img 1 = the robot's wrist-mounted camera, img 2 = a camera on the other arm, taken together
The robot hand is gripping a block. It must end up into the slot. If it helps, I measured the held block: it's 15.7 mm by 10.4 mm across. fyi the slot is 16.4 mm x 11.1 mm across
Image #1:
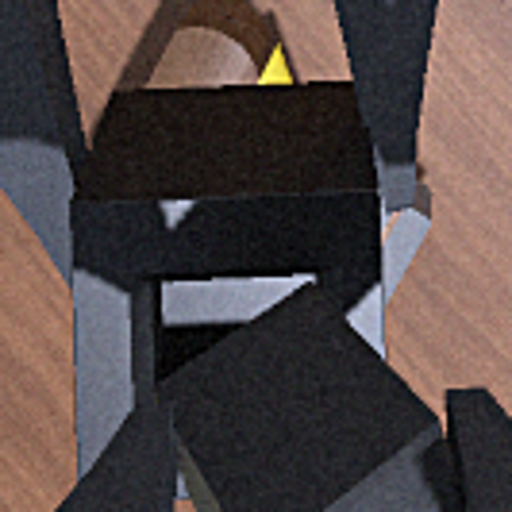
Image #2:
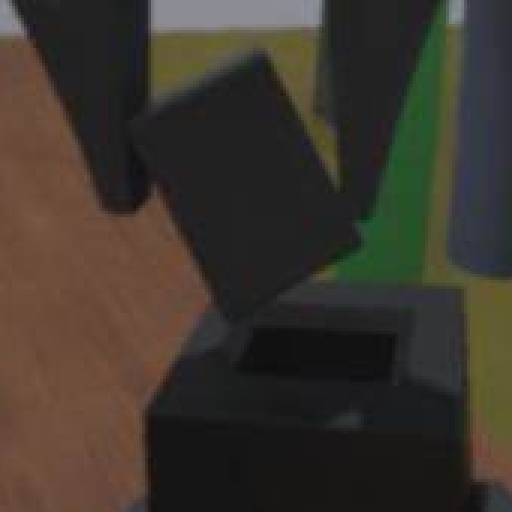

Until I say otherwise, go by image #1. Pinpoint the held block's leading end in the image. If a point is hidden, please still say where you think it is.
(248, 381)
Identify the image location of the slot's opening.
(237, 350)
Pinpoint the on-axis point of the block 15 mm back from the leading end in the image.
(328, 493)
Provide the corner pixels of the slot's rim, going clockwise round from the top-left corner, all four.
(149, 294), (321, 286), (326, 405), (152, 414)
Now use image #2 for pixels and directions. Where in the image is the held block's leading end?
(294, 270)
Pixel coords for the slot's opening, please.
(316, 339)
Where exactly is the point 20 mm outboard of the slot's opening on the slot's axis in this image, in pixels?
(307, 153)
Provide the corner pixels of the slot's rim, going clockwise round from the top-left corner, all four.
(254, 309), (397, 316), (387, 373), (228, 363)
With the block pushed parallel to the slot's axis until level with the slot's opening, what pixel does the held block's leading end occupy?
(298, 351)
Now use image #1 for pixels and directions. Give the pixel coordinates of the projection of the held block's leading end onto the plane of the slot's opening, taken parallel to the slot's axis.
(251, 322)
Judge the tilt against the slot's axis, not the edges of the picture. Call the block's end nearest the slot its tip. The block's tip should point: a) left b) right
b
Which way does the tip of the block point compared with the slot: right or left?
Left
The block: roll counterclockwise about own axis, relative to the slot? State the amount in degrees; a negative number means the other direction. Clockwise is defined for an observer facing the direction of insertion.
17
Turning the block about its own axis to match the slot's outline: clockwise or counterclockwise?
Clockwise
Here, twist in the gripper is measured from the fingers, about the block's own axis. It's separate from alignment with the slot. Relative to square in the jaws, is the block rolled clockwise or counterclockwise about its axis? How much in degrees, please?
Counterclockwise, 17 deg
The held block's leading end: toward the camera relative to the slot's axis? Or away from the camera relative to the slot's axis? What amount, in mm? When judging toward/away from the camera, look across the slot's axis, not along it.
Toward, 2.6 mm
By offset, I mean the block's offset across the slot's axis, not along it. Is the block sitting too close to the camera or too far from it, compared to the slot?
Too close
